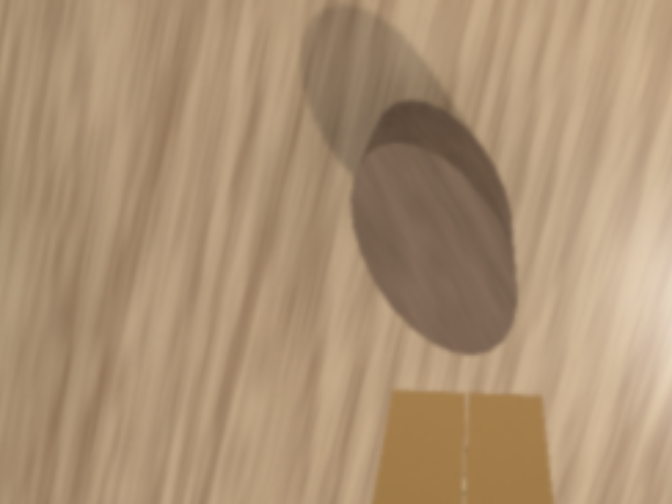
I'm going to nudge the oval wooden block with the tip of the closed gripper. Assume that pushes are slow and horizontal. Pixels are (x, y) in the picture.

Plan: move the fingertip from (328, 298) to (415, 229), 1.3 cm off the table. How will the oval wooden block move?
It slides along with almost no turn.
